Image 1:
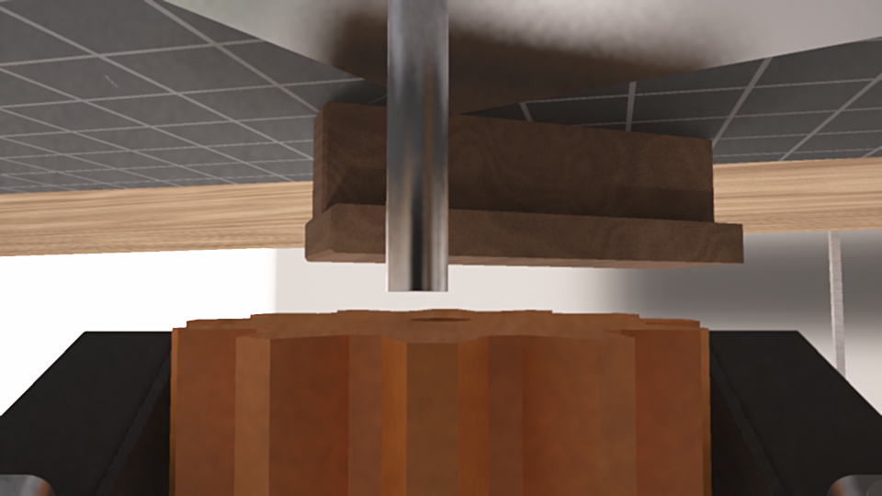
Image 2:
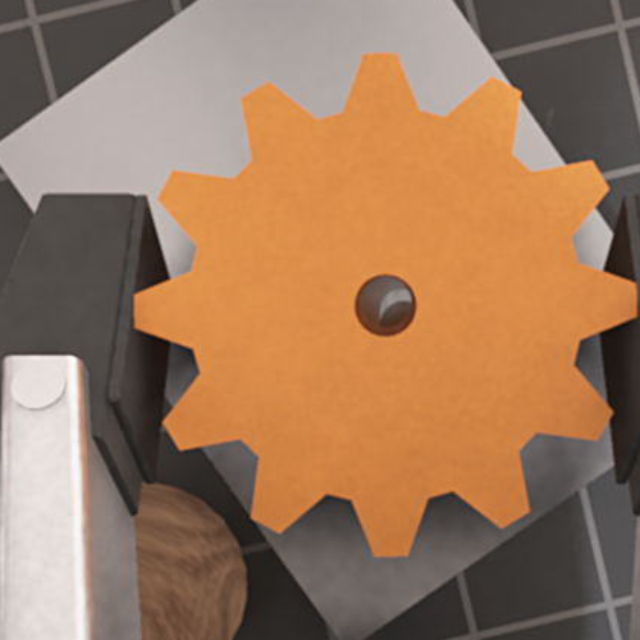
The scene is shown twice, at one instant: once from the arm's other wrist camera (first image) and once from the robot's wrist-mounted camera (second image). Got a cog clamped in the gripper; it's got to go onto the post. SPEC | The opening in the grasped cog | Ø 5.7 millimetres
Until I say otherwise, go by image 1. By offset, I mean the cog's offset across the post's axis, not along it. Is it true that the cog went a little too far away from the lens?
Yes
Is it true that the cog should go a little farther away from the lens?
No
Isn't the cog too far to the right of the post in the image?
Yes
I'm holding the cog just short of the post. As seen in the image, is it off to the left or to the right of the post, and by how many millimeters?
To the right, 2 mm
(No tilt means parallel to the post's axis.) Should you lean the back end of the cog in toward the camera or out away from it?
toward
